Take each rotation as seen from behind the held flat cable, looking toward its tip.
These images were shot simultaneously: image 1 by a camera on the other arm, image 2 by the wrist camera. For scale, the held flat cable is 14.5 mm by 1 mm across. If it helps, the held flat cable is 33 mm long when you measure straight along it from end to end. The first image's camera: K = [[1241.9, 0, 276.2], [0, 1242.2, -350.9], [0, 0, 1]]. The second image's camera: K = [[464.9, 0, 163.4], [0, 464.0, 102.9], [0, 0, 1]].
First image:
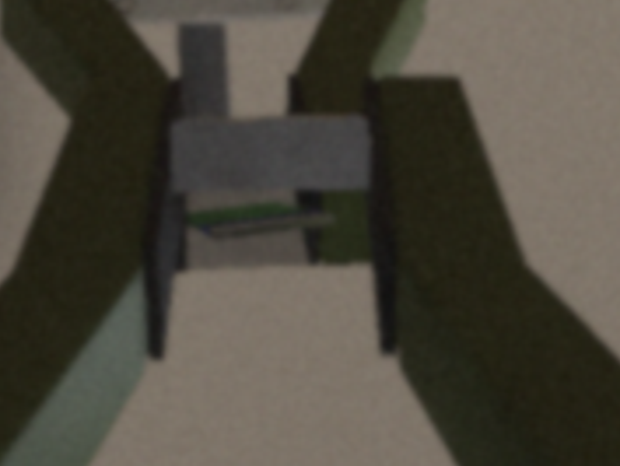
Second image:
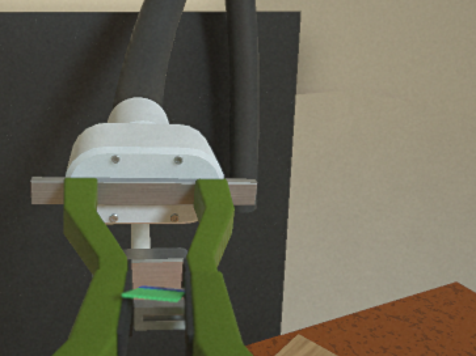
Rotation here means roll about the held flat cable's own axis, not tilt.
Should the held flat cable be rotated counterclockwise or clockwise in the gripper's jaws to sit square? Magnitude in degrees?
Counterclockwise, 4°
